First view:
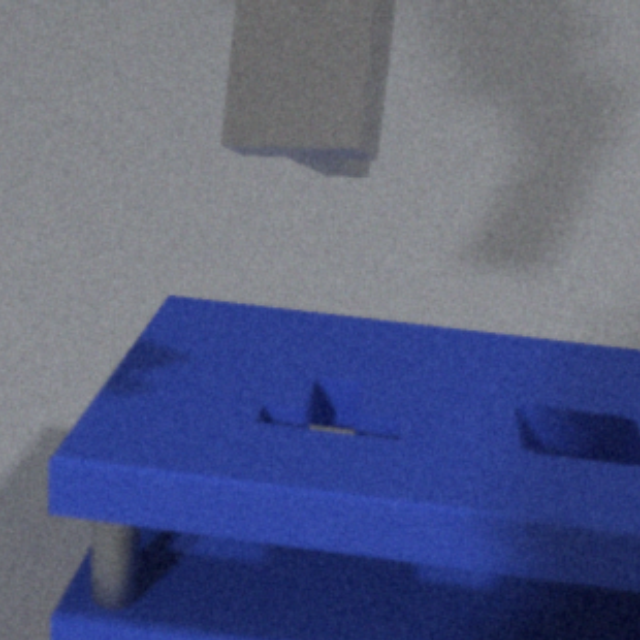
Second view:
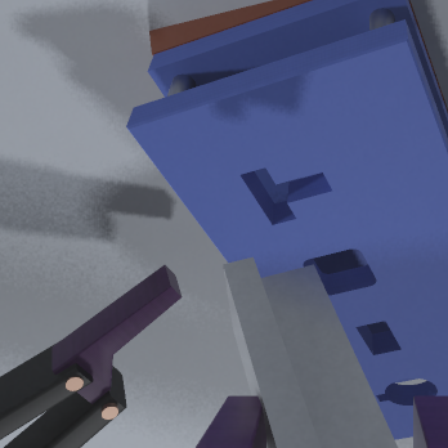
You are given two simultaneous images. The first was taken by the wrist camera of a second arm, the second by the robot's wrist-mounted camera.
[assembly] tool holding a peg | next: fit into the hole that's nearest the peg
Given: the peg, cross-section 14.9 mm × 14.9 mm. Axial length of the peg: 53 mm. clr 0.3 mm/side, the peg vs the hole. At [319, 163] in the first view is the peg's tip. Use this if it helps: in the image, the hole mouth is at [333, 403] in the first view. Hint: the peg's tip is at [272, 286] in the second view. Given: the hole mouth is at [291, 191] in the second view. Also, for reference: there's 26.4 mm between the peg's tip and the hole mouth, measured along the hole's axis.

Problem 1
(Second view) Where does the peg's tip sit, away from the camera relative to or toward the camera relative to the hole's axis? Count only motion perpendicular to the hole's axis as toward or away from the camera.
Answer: toward

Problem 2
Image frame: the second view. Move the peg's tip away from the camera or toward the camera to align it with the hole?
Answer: away

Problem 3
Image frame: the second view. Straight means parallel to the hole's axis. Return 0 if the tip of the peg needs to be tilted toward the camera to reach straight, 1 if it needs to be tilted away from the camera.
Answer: 0

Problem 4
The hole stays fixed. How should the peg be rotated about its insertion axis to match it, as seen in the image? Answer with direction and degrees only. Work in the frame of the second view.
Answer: counterclockwise 21 degrees

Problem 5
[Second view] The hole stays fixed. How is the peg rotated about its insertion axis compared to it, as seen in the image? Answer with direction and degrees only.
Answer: clockwise 21 degrees

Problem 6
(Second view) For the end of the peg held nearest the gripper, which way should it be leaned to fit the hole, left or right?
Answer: left

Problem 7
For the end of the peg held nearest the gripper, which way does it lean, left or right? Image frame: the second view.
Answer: right
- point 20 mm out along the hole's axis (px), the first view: [351, 227]
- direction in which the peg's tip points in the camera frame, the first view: [-0.11, 0.99, 0.11]
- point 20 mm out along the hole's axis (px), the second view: [285, 270]
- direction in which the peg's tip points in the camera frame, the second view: [-0.33, -0.50, 0.80]
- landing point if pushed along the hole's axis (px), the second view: [282, 178]
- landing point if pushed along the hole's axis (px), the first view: [297, 400]
